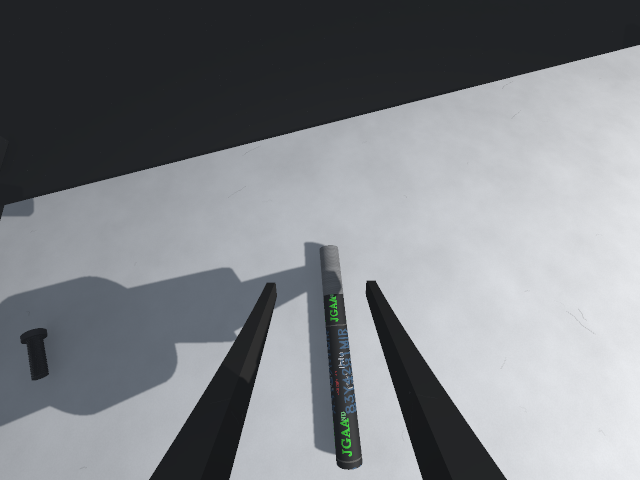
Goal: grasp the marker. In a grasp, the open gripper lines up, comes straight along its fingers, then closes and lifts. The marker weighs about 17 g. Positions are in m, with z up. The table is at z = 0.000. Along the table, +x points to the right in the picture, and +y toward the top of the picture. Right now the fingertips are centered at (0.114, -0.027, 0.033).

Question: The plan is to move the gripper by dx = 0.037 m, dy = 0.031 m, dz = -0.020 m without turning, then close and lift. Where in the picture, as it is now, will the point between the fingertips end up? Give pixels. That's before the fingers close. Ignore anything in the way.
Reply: (365, 255)

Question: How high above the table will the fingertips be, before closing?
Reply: 0.013 m

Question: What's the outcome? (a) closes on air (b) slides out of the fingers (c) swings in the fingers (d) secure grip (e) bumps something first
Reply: e

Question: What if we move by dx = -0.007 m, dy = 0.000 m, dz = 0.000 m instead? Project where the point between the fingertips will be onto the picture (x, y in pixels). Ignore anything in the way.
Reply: (310, 287)

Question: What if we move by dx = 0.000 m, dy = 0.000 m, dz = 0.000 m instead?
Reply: (321, 287)

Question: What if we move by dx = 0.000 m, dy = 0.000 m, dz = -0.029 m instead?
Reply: (321, 294)

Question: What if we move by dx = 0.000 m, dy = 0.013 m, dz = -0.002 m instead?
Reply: (321, 269)
